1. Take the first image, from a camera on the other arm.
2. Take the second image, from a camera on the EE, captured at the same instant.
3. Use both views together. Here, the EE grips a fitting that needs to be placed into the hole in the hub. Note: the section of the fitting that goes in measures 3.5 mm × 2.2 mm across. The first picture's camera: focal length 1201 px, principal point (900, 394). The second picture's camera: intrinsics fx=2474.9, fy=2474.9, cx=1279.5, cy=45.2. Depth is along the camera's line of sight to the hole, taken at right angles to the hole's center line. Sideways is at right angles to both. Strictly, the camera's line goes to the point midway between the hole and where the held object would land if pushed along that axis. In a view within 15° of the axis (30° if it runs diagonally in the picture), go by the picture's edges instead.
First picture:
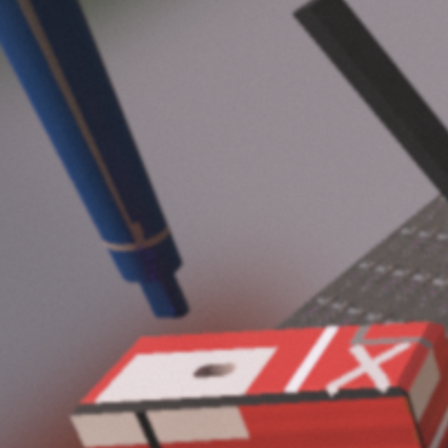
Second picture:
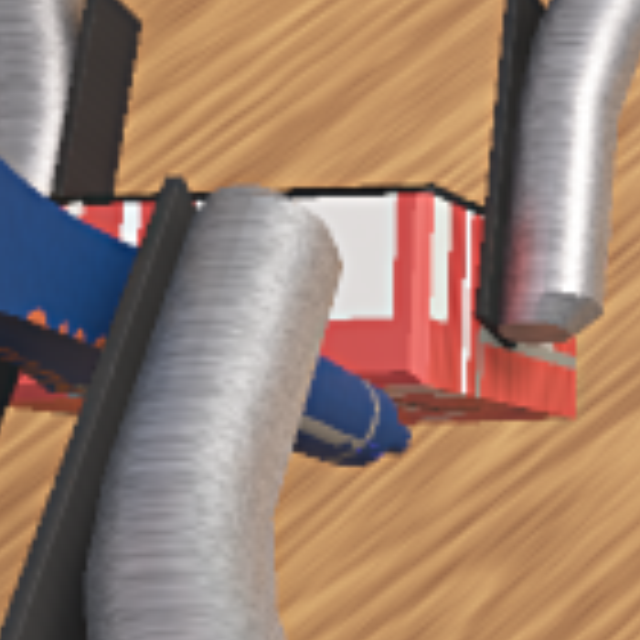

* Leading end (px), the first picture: (172, 313)
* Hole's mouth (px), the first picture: (214, 370)
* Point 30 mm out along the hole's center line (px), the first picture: (97, 72)
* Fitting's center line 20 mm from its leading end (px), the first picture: (95, 143)
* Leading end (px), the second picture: (385, 439)
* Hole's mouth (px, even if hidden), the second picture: (258, 264)
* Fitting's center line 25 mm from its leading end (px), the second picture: (232, 372)
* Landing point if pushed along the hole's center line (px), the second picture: (387, 439)
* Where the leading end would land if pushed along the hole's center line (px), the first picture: (173, 315)

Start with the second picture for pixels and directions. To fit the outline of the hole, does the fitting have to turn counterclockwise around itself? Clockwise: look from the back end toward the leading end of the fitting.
Yes

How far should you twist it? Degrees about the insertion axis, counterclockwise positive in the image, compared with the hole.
+6

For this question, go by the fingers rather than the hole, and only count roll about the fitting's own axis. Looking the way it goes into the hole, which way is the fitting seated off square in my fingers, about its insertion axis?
Clockwise

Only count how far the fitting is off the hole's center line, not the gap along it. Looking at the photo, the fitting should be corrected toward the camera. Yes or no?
No

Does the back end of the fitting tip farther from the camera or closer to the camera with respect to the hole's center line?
Farther

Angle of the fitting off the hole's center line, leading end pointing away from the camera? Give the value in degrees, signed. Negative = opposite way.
-3

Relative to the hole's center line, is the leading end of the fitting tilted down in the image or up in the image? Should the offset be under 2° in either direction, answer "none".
Down
